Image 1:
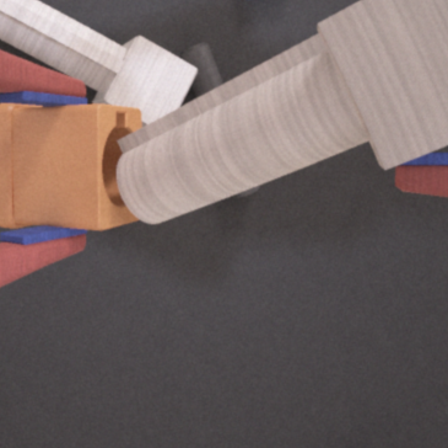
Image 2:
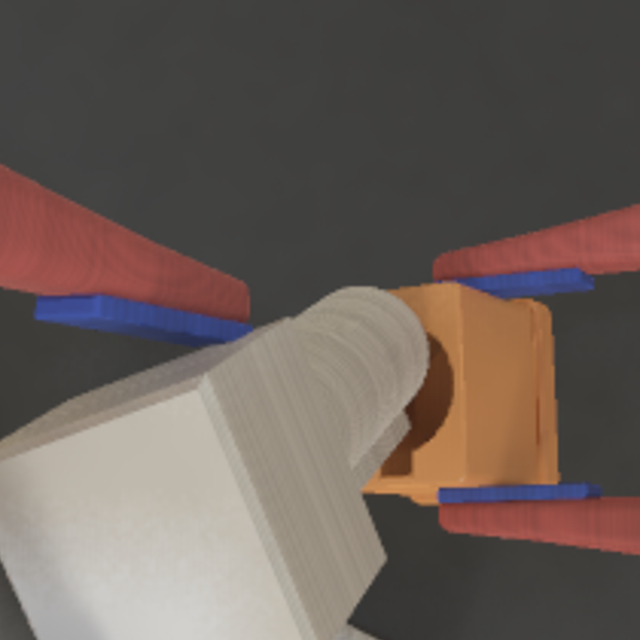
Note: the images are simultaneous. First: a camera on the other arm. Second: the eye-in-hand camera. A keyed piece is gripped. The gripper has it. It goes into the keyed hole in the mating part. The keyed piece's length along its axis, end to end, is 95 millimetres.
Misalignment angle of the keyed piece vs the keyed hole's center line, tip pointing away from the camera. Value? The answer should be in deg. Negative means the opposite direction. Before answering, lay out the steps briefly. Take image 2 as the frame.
Tip at (363, 351)
50 mm back along its center line: (268, 437)
If it were straight, that would be at (164, 309)
The difference has a component of 103.0 px toward the camera
At about 6.1 px/mm, that's 103.0 / 6.1 = 16.9 mm
Its tail end leans asin(16.9 / 50) = 20° that way, so its tip points away from the camera
Answer: +20
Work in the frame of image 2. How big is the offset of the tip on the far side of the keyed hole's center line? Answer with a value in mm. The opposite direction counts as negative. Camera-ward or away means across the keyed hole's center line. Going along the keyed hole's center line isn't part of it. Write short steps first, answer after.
Image 2: tip at (363, 351), keyed hole at (392, 387)
Image 1: tip at (145, 185), keyed hole at (122, 165)
Let g be the gap along the axis, d the offset away from image 2's camera, and s the offset downward in image 2
s ≈ -4.7 mm
In image 2 it looks 5.6 mm out along the axis: 0.51 g + 0.86 d + 0.02 s = 5.6
In image 1 it looks 6.4 mm out along the axis: 0.89 g + 0.45 d + 0.1 s = 6.4
Solving: g = 6.2 mm, d = 2.9 mm
Answer: +2.9
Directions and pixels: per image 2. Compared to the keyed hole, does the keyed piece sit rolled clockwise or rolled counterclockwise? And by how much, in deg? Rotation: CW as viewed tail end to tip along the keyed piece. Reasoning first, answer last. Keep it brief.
Across its tip, its midline runs from (334, 280) to (391, 422)
Matched to the keyed hole, that would run from (349, 276) to (376, 426)
So it's rolled about 12° counterclockwise
Answer: 12 deg counterclockwise
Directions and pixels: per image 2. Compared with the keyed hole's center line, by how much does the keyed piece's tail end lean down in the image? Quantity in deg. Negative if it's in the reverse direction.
+16
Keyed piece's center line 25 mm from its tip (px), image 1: (218, 153)
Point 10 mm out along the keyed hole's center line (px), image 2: (360, 381)
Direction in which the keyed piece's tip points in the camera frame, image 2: [0.30, -0.31, 0.90]
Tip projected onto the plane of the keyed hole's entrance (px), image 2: (383, 356)
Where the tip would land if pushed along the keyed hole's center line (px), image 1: (125, 184)
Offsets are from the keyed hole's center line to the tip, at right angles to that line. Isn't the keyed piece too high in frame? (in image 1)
No
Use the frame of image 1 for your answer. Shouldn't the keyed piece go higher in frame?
Yes
